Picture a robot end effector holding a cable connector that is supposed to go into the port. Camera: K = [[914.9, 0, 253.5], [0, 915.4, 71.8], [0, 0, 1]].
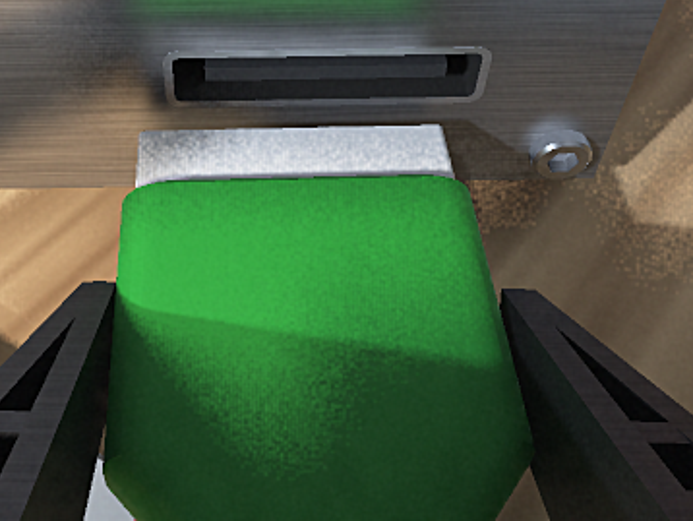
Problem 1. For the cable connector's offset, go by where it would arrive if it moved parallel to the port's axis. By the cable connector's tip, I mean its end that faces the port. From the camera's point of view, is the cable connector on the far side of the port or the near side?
The far side

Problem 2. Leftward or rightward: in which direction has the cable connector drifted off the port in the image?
Leftward

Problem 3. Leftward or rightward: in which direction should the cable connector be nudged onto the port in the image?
Rightward

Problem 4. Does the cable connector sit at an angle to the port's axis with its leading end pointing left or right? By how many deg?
Left, 1 deg

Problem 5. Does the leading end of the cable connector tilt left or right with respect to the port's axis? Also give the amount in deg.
Left, 1 deg

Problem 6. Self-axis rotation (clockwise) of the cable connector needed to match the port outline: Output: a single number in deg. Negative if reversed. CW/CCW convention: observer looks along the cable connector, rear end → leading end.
-1
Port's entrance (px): (326, 77)
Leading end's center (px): (290, 145)
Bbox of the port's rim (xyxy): [171, 53, 484, 101]
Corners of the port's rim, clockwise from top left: (171, 58), (484, 53), (473, 96), (175, 101)
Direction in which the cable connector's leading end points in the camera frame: [-0.04, -0.71, 0.70]
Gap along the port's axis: 4 mm
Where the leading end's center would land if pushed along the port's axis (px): (288, 119)
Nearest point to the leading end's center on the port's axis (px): (329, 103)
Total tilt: 2 deg
